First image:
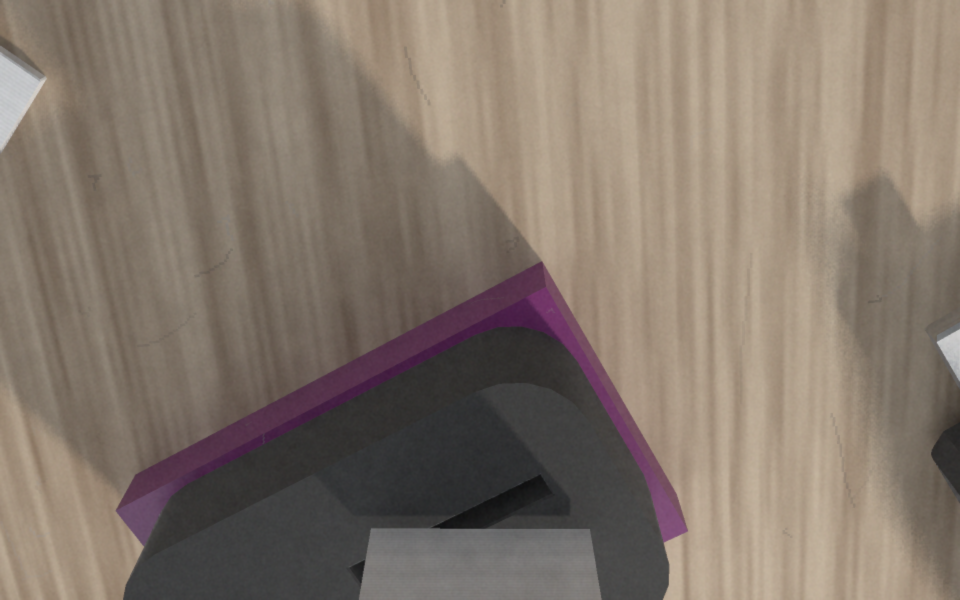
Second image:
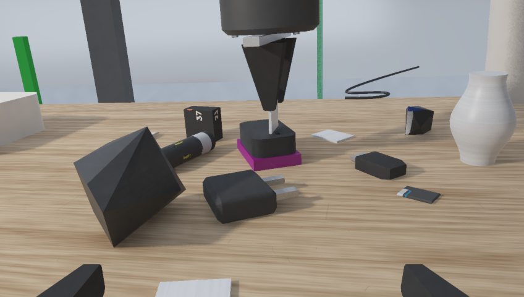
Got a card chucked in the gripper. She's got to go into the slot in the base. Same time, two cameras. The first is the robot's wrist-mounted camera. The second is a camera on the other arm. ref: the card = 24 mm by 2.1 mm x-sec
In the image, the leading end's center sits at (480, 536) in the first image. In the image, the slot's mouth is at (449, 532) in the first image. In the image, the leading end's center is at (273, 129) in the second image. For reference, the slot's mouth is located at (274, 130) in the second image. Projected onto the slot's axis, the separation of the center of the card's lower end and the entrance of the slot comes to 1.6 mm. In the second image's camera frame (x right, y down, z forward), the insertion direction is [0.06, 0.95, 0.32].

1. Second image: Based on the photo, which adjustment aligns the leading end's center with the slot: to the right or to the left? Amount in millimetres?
0 mm
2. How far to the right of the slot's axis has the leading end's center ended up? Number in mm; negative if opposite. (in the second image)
0
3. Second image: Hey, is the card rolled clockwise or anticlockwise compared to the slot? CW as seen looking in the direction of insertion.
Clockwise
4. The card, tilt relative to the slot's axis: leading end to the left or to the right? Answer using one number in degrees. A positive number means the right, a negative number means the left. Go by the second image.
-1.2
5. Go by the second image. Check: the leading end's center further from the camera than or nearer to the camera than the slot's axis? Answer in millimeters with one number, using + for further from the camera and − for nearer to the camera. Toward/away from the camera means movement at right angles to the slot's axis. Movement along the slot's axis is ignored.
-4
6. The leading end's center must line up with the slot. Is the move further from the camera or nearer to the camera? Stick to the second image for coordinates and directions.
Further
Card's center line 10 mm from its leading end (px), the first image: (480, 589)
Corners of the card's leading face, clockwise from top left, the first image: (371, 527), (589, 527), (589, 544), (371, 544)
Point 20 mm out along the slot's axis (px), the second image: (273, 106)
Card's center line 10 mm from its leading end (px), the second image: (273, 117)
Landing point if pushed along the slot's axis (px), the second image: (273, 131)
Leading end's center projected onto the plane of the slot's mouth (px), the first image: (480, 528)
